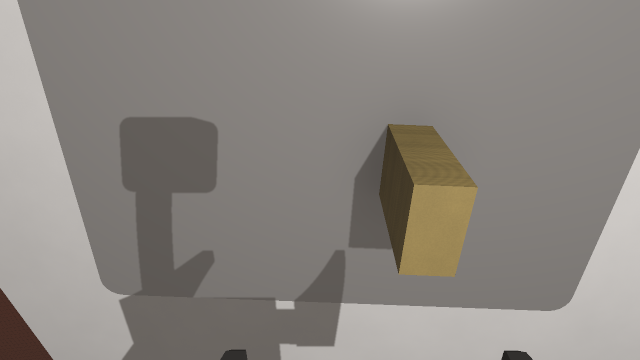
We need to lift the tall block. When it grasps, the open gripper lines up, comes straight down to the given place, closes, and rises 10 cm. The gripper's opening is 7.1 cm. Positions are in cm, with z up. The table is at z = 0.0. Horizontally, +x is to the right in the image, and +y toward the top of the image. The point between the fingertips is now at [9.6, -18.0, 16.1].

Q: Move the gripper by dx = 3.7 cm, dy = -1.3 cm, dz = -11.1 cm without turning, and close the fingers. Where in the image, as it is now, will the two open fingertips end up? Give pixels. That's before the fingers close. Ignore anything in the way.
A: [352, 200] and [481, 200]

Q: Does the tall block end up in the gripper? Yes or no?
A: Yes

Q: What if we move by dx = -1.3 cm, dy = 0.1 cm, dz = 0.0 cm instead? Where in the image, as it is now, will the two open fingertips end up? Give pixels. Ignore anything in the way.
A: [199, 353] and [454, 354]

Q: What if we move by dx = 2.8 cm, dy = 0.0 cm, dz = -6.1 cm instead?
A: [340, 232] and [509, 232]

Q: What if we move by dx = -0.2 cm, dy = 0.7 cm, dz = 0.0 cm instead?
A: [236, 341] and [497, 342]
